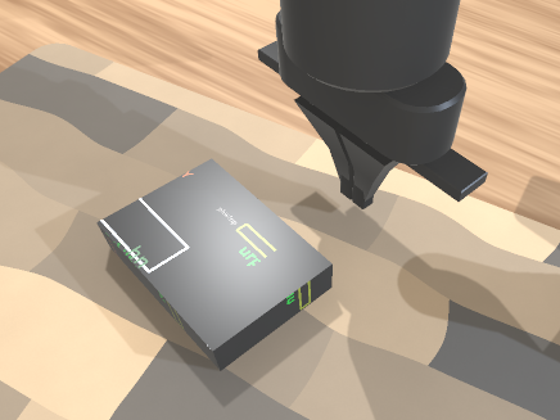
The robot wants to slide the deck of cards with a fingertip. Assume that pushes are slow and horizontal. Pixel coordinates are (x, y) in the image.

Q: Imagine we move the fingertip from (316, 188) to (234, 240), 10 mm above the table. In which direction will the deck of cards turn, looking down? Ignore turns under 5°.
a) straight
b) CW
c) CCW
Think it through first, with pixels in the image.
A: In the image, it goes mostly left.
The center of mass is at (215, 255).
The push's line passes through the center of mass.
Pushing left, through the center of mass, slides it with almost no turn.
Answer: a
